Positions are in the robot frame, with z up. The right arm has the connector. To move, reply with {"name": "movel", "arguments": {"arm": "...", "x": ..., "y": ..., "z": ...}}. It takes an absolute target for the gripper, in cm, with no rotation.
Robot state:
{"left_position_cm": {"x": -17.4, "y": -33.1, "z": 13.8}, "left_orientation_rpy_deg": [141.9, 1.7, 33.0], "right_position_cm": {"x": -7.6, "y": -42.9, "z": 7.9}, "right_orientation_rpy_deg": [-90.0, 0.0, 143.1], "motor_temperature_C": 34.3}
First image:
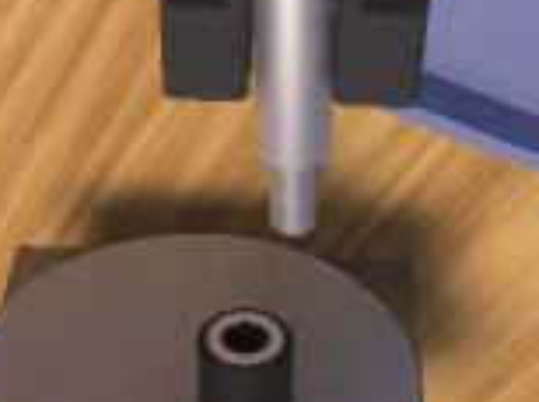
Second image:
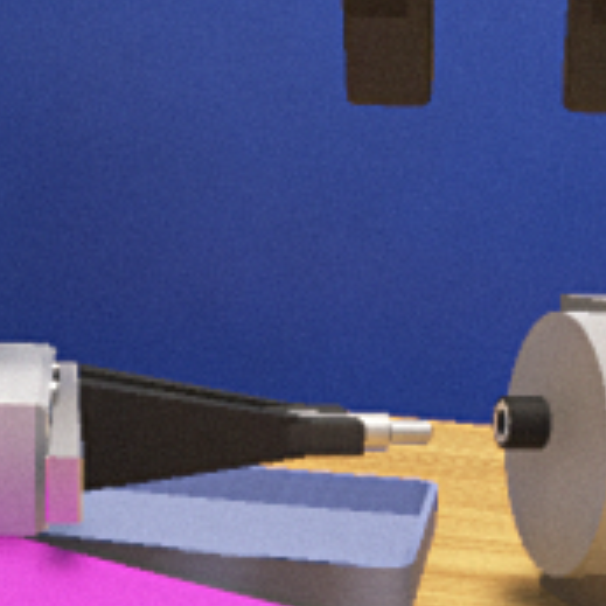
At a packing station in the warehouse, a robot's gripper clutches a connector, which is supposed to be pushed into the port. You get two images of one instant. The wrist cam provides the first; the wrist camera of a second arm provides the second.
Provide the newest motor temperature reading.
34.3 C
